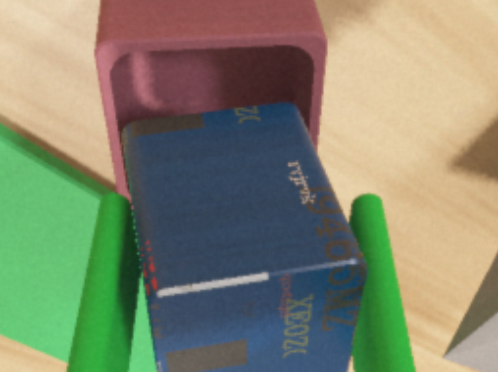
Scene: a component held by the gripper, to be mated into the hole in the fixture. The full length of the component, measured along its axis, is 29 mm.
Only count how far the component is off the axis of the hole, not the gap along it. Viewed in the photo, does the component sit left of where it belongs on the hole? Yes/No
Yes

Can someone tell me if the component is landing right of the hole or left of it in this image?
It's landing left of it.

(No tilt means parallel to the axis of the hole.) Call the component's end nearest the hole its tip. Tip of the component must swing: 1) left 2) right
2

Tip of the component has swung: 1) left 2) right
1

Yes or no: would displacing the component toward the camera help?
Yes

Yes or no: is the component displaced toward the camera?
No
